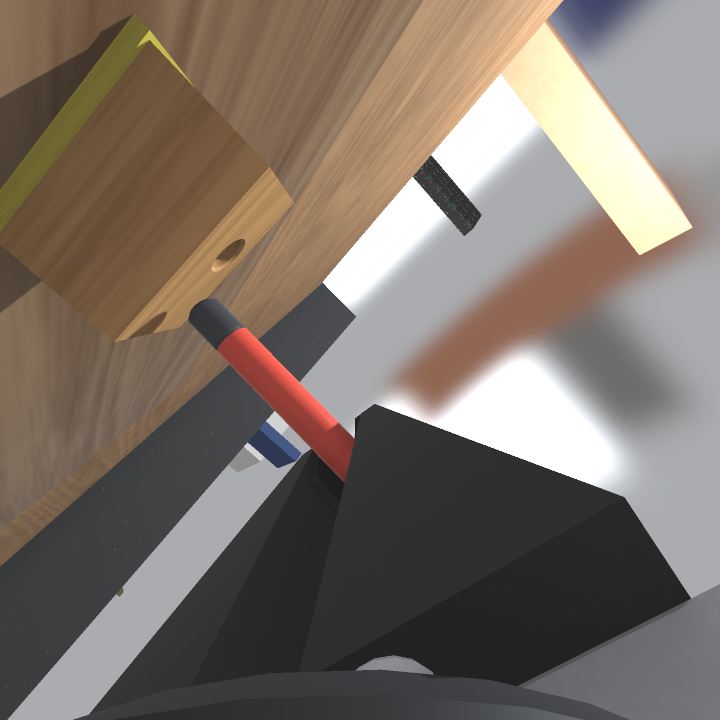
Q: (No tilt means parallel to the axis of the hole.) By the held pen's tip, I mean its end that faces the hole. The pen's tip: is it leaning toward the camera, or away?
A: away
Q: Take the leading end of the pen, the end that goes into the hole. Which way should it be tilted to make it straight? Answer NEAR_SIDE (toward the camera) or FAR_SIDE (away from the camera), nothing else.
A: NEAR_SIDE
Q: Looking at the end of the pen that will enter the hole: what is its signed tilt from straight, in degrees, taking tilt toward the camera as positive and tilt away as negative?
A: -12°
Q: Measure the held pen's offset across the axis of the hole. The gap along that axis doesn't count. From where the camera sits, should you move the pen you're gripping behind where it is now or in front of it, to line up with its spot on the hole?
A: In front
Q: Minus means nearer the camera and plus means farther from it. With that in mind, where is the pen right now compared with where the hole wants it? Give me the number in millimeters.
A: +1.2 mm
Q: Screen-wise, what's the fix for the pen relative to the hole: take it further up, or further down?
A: Take it further up on the screen.
